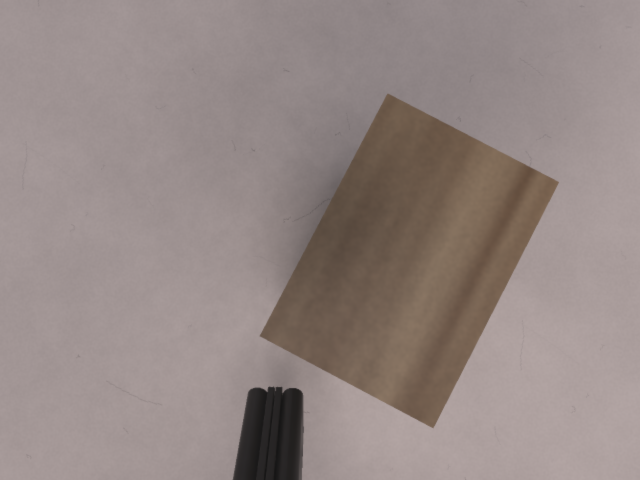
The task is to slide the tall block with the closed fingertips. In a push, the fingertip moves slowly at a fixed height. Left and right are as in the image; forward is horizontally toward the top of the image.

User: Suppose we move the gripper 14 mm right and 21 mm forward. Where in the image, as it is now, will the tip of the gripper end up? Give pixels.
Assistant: (335, 320)

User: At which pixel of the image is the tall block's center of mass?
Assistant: (381, 258)

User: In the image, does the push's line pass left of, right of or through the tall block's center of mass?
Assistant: Through it

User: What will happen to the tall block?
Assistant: It slides along with almost no turn.
